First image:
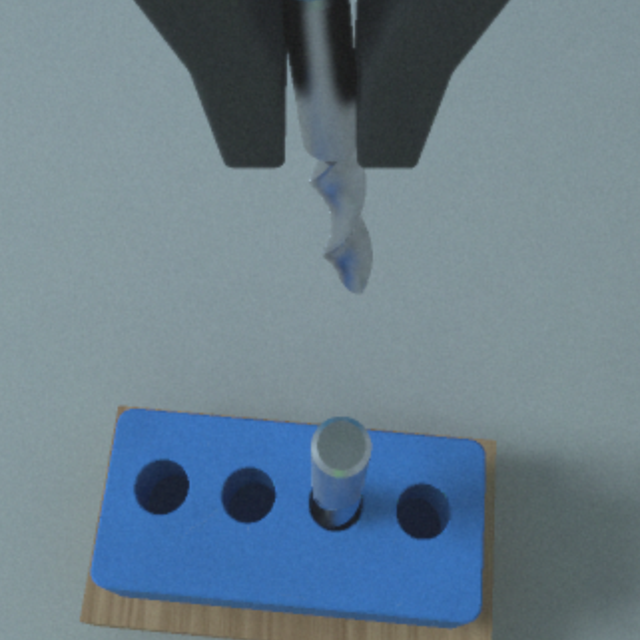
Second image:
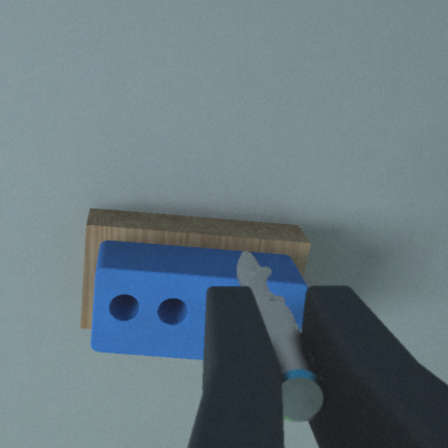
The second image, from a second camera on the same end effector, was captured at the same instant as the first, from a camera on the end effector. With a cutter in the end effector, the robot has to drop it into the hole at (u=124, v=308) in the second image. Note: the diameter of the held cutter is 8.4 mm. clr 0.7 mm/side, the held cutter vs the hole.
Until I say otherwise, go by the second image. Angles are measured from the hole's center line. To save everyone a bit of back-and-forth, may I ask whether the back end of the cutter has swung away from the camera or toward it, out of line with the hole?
Toward
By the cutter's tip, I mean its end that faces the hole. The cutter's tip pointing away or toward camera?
away
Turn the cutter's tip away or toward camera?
toward
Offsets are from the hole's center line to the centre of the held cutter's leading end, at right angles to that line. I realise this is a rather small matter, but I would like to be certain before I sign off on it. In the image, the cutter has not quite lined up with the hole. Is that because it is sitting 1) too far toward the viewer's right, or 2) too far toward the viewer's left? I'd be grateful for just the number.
1
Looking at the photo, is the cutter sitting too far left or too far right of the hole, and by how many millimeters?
Too far right, 38 mm
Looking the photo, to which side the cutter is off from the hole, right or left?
Right
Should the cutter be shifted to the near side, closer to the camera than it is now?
No
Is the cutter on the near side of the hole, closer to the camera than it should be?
Yes
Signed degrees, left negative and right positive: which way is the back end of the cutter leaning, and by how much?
-4°
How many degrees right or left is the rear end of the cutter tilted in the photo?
4° left.
